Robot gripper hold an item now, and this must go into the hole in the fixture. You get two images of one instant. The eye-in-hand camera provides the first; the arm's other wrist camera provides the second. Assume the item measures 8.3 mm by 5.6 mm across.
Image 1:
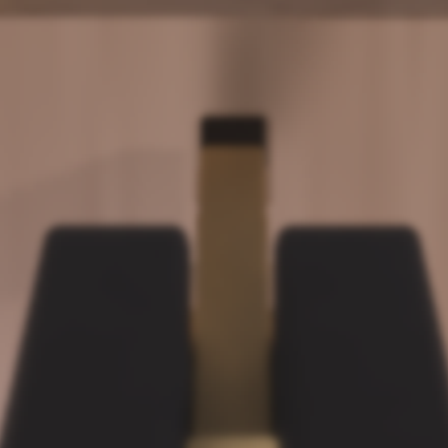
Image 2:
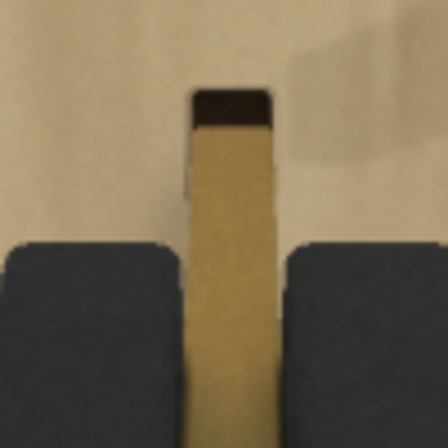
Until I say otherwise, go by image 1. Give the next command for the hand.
It's lined up and straight, so push it straight in.
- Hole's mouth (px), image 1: (233, 161)
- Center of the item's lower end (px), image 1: (232, 192)
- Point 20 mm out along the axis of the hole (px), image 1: (233, 242)
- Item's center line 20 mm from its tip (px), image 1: (232, 279)
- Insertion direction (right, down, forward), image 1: [0.00, -0.34, 0.94]
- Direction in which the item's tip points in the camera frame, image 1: [0.00, -0.34, 0.94]
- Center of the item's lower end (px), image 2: (232, 183)
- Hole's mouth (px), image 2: (231, 147)
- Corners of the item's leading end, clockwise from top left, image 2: (192, 127), (273, 127), (272, 238), (193, 238)
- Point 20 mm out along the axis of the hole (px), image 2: (231, 244)
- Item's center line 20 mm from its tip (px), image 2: (232, 287)
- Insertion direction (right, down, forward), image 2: [0.00, -0.34, 0.94]
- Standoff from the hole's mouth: 8 mm
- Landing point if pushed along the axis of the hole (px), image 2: (232, 147)
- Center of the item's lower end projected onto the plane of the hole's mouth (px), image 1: (232, 162)
